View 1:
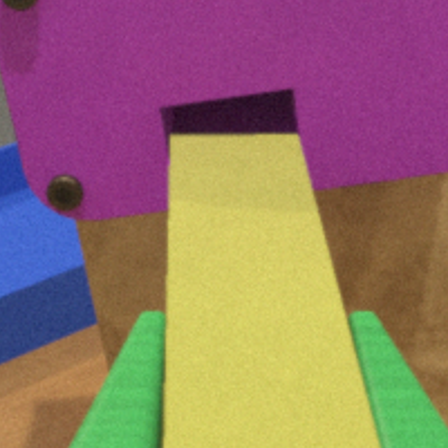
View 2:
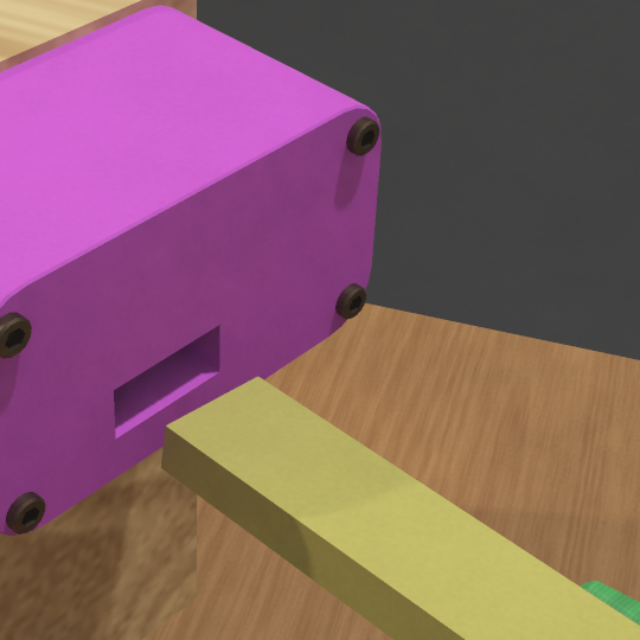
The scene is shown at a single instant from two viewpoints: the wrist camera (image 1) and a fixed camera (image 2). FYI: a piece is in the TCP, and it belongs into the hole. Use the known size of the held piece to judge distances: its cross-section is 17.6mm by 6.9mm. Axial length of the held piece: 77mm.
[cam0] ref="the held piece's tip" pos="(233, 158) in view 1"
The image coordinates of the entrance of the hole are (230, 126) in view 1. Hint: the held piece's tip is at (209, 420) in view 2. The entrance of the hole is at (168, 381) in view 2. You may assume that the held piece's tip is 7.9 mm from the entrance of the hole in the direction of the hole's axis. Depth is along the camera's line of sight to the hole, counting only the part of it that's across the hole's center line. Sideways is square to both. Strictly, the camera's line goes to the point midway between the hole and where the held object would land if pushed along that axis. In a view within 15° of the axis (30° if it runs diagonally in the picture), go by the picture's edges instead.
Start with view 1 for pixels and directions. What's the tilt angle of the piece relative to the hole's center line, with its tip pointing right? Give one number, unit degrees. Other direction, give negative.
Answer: -1
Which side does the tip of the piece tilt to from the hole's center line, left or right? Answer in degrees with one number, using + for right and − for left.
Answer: -1
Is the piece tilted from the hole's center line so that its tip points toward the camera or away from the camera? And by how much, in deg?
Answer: 0°
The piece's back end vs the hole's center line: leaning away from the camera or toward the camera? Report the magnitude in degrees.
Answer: 0°
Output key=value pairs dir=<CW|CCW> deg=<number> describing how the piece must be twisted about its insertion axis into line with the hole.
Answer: dir=CCW deg=8
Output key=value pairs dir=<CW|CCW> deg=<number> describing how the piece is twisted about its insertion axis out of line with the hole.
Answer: dir=CW deg=8
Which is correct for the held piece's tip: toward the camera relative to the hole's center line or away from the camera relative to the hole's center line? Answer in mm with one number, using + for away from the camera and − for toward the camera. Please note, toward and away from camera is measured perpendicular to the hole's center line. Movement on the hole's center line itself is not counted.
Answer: +1.9
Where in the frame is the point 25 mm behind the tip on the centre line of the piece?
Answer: (242, 231)
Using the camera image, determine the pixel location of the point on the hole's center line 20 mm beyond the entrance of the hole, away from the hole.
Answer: (233, 177)
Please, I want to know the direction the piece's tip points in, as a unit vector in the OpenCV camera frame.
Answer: [-0.03, -0.50, 0.87]
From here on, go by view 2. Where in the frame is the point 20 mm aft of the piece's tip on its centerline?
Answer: (322, 498)
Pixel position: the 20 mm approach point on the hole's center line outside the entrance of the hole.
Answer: (274, 457)
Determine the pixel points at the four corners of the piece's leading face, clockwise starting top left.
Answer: (164, 425), (257, 375), (251, 416), (159, 467)
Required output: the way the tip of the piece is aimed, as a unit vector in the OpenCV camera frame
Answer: [-0.71, -0.40, 0.58]
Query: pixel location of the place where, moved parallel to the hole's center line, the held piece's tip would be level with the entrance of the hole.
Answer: (169, 391)
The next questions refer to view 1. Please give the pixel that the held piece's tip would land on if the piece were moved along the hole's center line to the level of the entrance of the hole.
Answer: (232, 139)
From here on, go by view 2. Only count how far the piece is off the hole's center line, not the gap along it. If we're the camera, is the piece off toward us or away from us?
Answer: away from us
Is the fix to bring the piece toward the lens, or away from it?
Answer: Toward the lens, 1.6 mm.
